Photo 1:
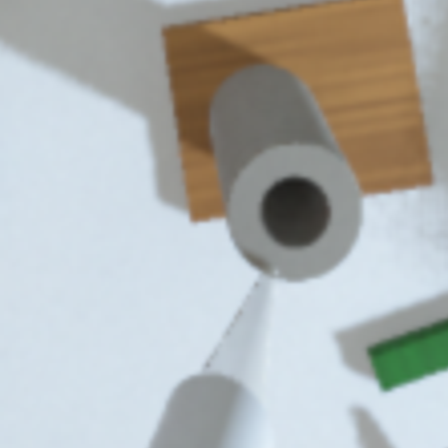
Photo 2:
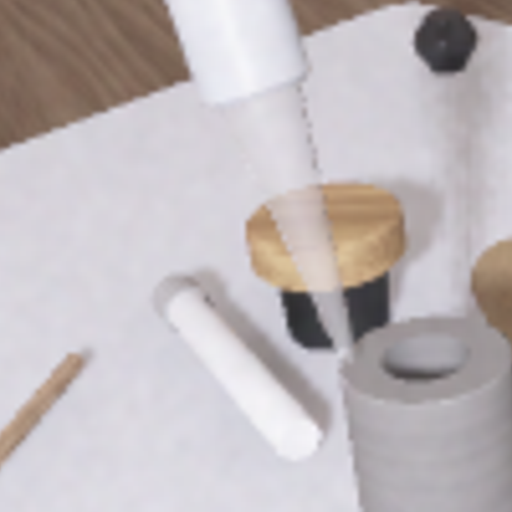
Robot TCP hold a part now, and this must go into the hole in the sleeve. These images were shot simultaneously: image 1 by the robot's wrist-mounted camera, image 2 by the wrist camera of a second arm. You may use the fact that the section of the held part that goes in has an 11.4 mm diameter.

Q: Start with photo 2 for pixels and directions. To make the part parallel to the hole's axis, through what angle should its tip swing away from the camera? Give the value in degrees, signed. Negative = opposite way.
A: 16
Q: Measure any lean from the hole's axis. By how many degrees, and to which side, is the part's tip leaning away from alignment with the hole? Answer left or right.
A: 10 degrees, right
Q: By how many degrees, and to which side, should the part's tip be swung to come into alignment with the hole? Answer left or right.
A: 10 degrees, left
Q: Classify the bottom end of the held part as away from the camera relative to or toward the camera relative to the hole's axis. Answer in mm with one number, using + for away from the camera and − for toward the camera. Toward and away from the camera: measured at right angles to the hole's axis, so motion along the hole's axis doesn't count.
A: 2
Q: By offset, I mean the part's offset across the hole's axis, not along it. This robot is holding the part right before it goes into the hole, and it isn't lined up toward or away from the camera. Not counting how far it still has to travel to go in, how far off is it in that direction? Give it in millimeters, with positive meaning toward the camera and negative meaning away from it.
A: -2 mm
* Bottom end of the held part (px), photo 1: [271, 270]
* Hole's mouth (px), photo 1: [295, 212]
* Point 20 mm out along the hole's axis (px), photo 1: [312, 264]
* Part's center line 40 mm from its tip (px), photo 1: [216, 430]
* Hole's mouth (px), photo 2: [425, 357]
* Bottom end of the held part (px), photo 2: [349, 357]
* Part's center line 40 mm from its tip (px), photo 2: [255, 80]
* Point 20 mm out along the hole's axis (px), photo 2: [409, 226]
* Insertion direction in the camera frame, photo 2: [0.13, 0.87, 0.47]
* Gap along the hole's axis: 1 mm
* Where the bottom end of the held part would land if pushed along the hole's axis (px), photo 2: [349, 360]
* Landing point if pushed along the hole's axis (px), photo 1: [270, 269]
